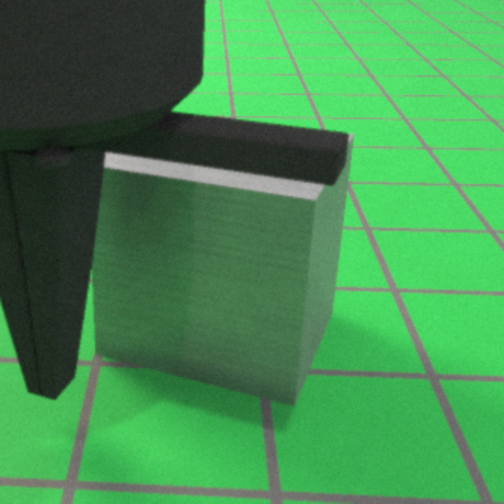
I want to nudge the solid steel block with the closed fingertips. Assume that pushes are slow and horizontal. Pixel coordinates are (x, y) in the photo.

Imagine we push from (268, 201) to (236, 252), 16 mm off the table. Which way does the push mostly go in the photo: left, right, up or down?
down

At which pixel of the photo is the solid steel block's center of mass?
(222, 246)

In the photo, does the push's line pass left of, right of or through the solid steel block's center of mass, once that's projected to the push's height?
Through it

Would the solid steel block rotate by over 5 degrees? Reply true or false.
false
